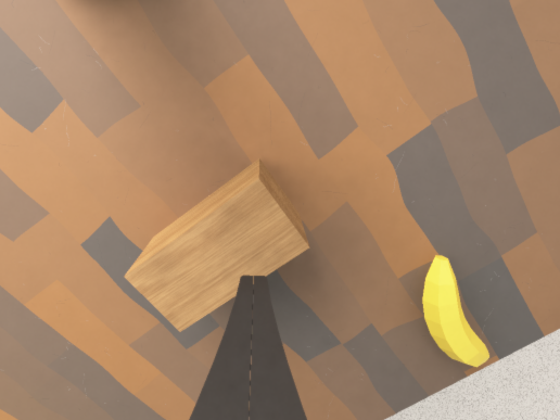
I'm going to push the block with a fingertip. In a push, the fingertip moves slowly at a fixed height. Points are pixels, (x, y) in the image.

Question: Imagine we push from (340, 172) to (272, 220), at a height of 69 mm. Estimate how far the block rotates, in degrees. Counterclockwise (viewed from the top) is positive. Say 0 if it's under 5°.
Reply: 0
